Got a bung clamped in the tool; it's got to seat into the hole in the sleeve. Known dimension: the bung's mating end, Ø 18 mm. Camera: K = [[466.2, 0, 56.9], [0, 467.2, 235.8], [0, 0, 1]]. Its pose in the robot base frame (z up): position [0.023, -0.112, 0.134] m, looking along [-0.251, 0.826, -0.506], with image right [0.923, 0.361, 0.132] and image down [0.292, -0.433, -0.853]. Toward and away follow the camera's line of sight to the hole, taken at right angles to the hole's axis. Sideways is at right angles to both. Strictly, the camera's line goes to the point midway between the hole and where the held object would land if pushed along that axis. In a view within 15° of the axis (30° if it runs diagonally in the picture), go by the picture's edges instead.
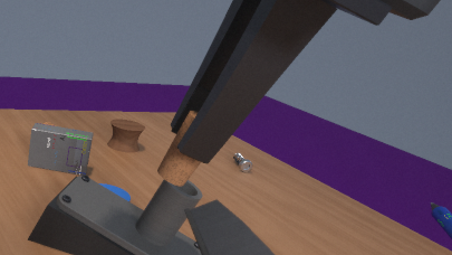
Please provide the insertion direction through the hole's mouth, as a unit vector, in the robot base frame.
[-0.28, 0.00, -0.96]
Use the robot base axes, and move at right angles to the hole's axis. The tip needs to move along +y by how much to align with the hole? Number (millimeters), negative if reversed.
+31.0
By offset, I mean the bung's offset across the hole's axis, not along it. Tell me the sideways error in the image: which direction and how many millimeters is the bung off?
Left, 9.0 mm
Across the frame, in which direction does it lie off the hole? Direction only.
left
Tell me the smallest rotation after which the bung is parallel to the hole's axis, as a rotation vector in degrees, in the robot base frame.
[0, 0, 0]
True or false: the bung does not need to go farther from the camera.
False
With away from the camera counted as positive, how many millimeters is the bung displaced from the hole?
-31.6 mm
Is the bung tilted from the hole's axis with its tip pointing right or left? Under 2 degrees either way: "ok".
ok
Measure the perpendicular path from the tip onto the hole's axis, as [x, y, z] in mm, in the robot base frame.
[10.5, 31.0, -3.1]
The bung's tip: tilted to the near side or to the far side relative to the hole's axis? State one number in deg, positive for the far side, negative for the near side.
0.0
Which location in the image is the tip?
(170, 176)
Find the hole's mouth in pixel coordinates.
(184, 186)
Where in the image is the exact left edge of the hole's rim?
(171, 178)
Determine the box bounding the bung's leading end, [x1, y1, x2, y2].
[157, 167, 184, 186]
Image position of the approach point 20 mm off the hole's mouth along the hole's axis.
(202, 158)
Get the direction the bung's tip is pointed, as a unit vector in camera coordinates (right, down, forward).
[-0.39, 0.74, 0.56]
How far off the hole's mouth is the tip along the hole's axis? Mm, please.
12.6 mm
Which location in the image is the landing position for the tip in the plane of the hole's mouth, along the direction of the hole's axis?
(158, 195)
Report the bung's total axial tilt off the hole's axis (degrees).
0.0 degrees
